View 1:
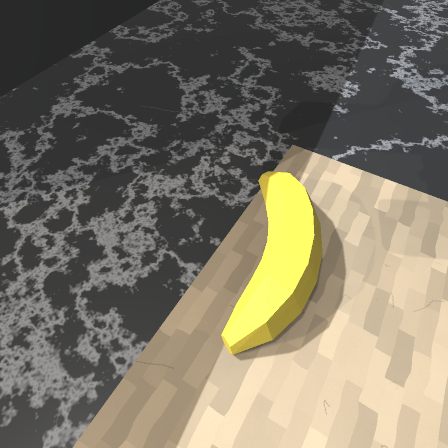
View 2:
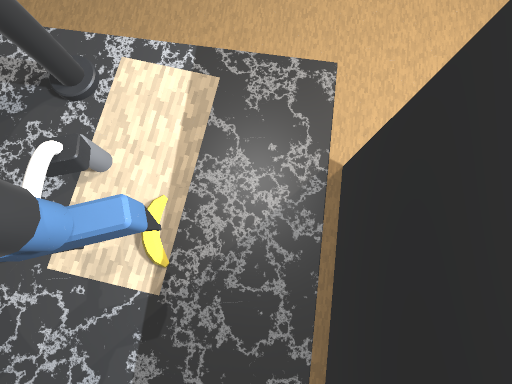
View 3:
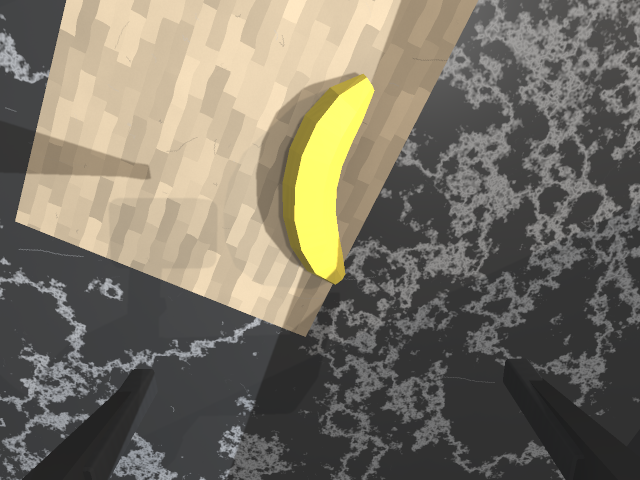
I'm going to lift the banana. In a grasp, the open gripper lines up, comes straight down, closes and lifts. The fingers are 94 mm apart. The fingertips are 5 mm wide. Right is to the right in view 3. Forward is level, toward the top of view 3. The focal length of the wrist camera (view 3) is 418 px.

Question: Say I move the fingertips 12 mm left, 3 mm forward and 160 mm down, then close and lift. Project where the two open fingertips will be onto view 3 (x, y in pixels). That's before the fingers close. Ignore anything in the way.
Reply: [230, 213] and [379, 208]

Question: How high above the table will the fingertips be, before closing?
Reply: 7 mm

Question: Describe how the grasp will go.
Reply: It's held firmly, and lifts cleanly.
